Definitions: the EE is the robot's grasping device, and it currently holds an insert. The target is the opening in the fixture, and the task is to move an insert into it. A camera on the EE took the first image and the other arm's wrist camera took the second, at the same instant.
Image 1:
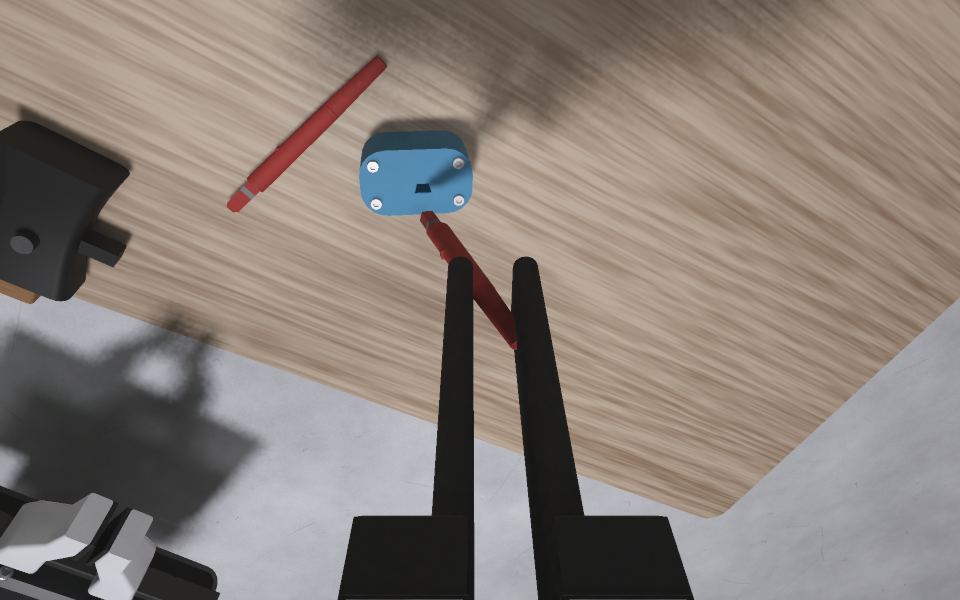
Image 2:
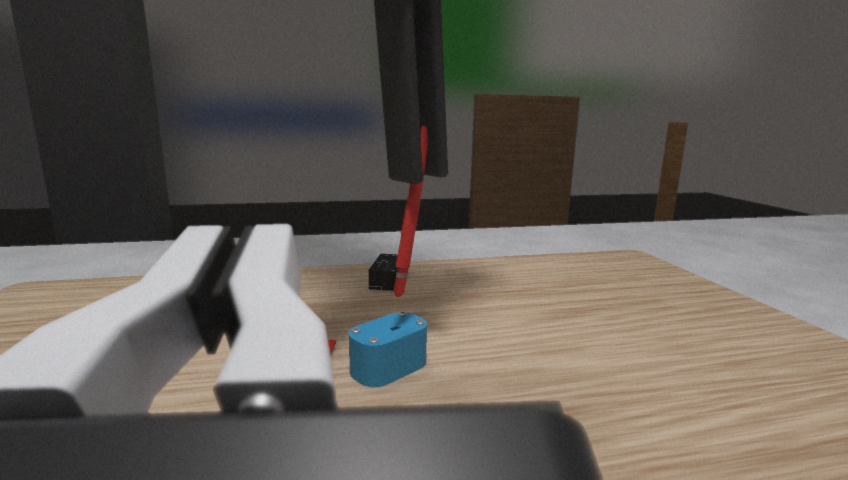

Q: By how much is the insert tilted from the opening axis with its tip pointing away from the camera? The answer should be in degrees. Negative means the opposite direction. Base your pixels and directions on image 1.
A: 0
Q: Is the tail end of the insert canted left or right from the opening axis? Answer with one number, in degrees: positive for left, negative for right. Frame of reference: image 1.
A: -13
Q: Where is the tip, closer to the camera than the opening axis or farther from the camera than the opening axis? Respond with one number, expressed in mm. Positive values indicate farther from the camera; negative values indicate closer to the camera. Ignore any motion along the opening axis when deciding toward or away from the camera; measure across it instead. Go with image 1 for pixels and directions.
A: +2.2
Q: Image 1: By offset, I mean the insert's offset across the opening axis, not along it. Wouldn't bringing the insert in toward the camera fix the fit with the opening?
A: Yes
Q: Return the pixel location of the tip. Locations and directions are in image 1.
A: [425, 213]
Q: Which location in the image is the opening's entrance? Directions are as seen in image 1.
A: [423, 188]
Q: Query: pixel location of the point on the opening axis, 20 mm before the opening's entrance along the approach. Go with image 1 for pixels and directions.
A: [425, 209]
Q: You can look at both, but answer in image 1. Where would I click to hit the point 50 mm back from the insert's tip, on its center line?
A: [472, 276]
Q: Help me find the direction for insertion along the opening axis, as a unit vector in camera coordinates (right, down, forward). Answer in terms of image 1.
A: [-0.11, -0.53, 0.84]
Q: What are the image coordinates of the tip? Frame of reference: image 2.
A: [397, 296]
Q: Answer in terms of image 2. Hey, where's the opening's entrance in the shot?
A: [395, 327]
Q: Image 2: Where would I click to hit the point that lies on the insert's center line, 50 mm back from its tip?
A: [413, 199]
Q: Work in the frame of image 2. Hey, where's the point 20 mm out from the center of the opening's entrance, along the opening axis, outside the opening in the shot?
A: [395, 292]
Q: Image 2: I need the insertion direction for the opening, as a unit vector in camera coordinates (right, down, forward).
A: [-0.02, 0.96, 0.26]
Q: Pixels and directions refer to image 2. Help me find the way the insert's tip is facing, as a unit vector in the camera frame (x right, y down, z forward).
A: [-0.17, 0.98, 0.09]
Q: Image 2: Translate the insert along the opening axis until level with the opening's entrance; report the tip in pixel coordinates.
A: [397, 329]
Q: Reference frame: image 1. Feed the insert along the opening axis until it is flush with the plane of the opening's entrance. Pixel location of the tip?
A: [423, 193]
